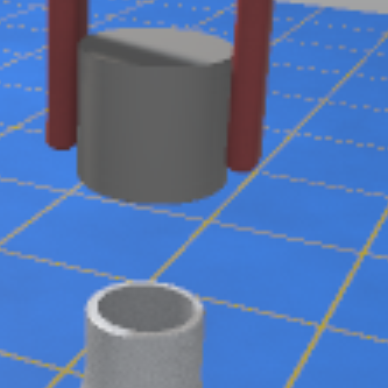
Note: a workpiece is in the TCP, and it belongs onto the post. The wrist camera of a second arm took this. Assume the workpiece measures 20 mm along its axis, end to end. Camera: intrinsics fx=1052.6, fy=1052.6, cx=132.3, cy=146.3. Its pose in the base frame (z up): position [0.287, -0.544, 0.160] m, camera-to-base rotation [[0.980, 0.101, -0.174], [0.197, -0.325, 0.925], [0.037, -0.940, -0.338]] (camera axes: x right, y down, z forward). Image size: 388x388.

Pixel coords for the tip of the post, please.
(145, 307)
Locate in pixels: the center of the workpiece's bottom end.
(151, 176)
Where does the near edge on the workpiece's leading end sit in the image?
(150, 205)
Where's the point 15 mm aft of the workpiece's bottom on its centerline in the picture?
(156, 79)
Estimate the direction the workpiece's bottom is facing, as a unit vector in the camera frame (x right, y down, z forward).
[-0.03, 0.94, 0.34]
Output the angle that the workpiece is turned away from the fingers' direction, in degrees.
0°
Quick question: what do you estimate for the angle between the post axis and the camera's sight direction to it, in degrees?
62°
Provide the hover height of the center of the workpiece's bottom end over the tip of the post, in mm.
22.0 mm
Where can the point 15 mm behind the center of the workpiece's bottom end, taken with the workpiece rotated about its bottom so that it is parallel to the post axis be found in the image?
(156, 79)
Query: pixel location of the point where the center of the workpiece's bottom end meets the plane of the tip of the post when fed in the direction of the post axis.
(145, 307)
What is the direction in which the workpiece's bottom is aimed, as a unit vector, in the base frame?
[0.00, 0.00, -1.00]
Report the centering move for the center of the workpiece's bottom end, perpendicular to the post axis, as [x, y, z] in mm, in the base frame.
[0.0, 0.0, 0.0]
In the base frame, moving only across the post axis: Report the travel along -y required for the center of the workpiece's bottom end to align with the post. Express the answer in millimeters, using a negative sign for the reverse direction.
0.0
